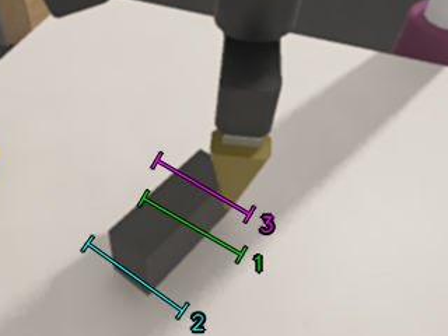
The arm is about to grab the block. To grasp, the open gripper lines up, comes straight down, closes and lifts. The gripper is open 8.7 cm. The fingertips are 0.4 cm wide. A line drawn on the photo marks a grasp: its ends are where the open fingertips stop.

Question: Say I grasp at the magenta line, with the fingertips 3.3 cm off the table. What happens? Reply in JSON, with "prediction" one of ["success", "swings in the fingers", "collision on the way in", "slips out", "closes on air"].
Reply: {"prediction": "success"}
